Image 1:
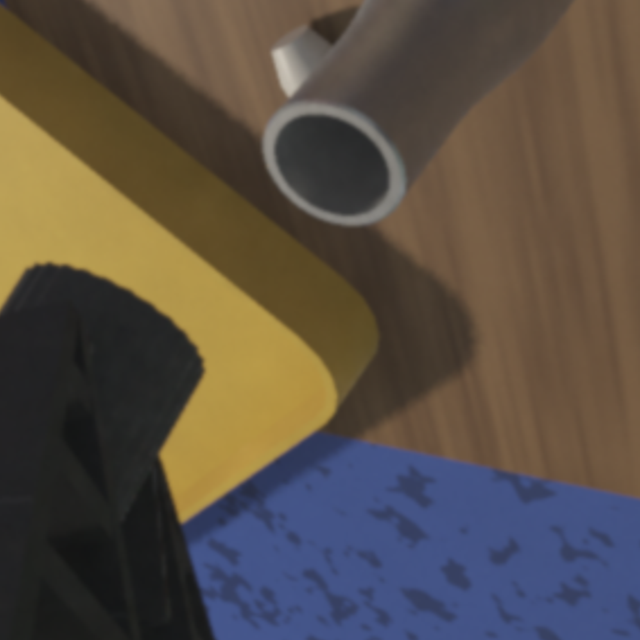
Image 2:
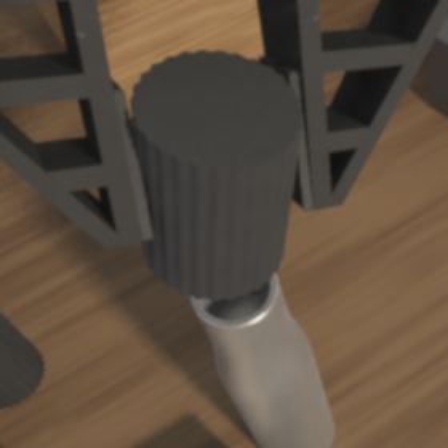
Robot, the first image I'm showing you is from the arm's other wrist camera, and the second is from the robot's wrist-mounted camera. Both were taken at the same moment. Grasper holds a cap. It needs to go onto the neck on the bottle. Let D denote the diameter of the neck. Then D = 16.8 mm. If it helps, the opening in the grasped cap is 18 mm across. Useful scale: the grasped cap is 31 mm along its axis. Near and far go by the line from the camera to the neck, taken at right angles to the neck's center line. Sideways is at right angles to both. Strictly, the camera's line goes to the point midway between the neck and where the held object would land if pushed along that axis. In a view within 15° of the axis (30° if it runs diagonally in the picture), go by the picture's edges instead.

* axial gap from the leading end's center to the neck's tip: 30.7 mm

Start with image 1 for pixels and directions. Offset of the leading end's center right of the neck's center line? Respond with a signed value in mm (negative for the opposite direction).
-7.1

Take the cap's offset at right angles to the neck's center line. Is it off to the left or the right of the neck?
left
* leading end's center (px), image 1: [111, 325]

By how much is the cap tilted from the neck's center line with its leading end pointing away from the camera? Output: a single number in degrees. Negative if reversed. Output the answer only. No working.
-11

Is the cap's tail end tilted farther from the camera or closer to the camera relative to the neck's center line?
farther
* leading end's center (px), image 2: [215, 244]
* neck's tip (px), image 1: [330, 166]
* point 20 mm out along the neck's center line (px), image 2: [211, 236]
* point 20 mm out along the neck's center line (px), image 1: [238, 280]

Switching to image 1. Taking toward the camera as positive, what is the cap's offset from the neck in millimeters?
-5.2 mm

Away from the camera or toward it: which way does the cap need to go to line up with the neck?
toward
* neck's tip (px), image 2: [234, 288]
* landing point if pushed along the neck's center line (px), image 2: [250, 325]
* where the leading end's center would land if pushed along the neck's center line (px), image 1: [259, 152]
